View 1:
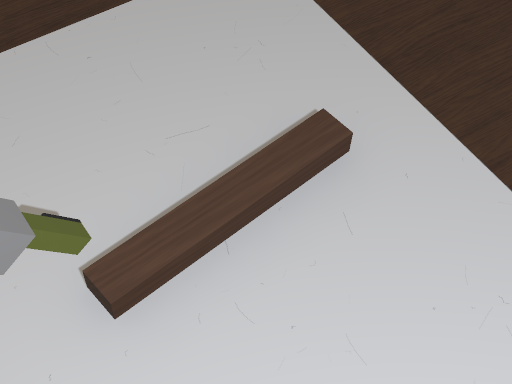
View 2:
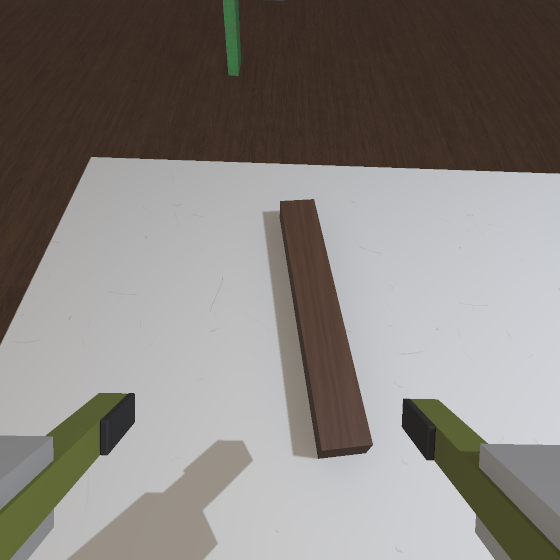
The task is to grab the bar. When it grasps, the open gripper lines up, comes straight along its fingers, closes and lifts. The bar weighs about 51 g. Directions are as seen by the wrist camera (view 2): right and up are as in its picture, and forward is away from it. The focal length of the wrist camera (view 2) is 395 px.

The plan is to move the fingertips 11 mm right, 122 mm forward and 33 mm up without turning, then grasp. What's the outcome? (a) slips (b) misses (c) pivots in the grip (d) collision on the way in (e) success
e

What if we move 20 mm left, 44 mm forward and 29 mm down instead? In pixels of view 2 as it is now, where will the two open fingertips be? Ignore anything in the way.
[127, 440] and [329, 443]

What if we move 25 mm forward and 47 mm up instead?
[158, 273] and [382, 278]

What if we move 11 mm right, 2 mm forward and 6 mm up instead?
[168, 387] and [431, 393]

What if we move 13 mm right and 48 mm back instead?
[116, 476] and [525, 483]

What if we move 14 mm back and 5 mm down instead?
[118, 438] and [415, 443]
